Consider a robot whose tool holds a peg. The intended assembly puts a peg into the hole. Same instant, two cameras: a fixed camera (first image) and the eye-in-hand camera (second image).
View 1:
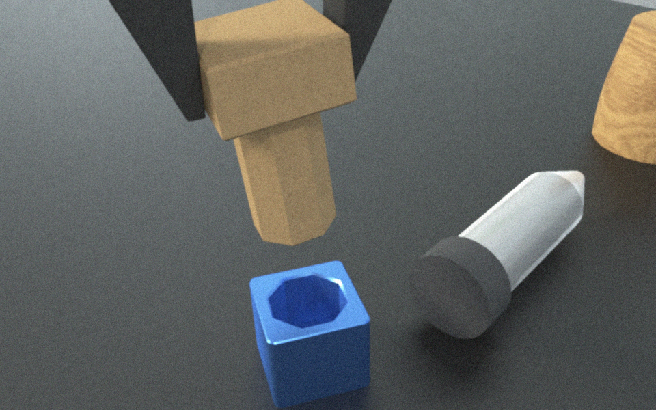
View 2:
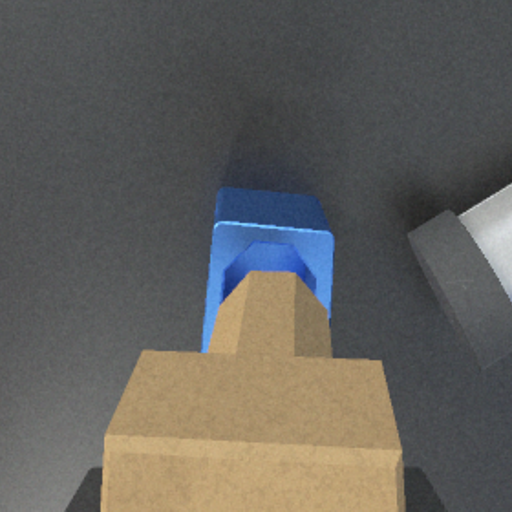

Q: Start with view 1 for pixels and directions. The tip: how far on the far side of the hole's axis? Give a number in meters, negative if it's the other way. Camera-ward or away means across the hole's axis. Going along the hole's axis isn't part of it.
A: 0.0049

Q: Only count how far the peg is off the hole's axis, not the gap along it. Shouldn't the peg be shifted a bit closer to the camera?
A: Yes

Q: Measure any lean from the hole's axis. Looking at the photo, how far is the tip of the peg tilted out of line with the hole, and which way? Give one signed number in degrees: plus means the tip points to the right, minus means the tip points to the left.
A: 6°

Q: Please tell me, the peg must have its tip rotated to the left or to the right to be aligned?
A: To the left.

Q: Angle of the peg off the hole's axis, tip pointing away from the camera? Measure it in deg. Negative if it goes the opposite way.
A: 1

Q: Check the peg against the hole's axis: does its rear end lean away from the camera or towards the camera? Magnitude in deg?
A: 1° towards
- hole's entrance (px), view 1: (307,298)
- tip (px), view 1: (295,222)
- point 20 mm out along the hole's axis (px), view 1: (304,247)
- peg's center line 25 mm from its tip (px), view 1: (281,151)
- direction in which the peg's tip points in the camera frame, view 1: [0.13, 0.81, 0.57]
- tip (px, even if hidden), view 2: (273,331)
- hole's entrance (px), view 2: (269,298)
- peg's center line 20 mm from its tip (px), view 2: (268,395)
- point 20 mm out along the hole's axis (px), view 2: (274,345)
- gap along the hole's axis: 0.0259 m
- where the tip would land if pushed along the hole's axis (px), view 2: (267,273)
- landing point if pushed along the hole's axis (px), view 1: (300,289)
